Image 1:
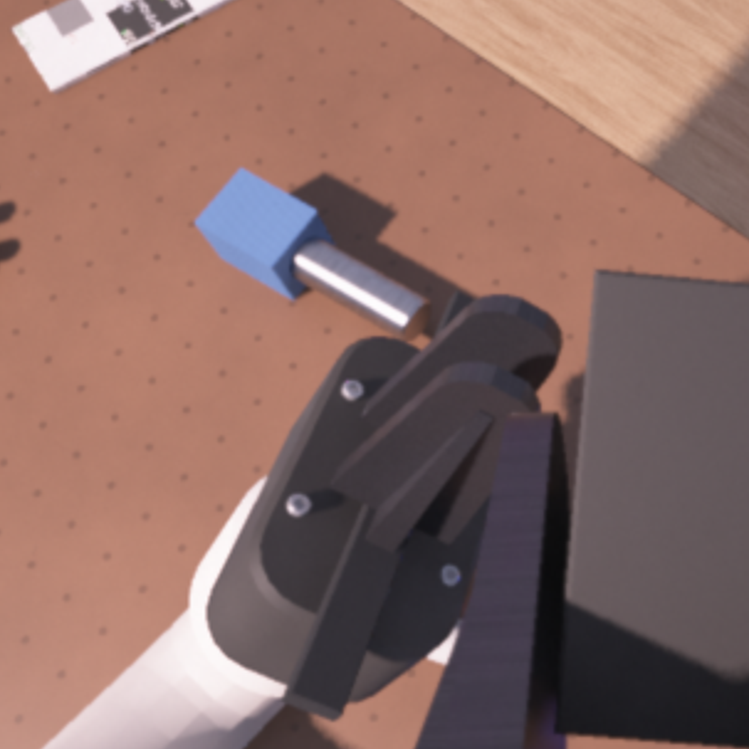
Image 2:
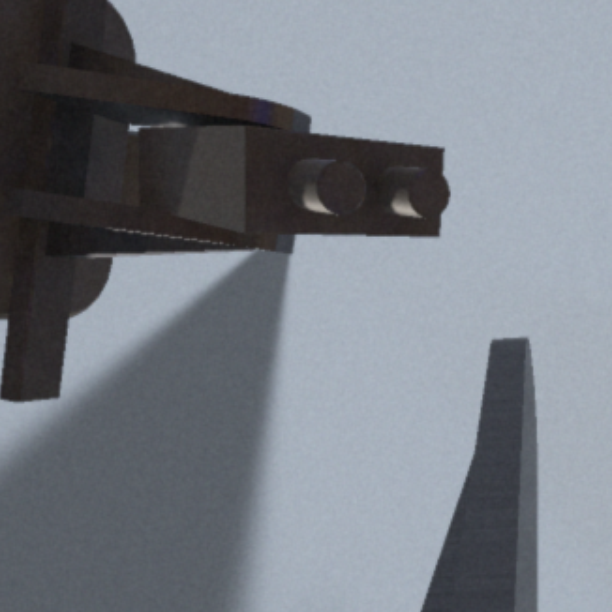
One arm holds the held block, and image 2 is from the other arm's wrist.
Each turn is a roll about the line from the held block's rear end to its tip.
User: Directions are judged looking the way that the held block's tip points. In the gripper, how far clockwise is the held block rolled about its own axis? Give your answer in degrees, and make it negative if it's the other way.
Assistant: 8.5
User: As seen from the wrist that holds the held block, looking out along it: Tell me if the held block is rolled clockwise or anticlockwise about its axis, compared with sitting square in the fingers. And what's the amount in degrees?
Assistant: Clockwise, 8.5°
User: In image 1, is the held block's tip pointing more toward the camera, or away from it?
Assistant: Away
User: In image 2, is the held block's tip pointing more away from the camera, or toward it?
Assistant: Toward
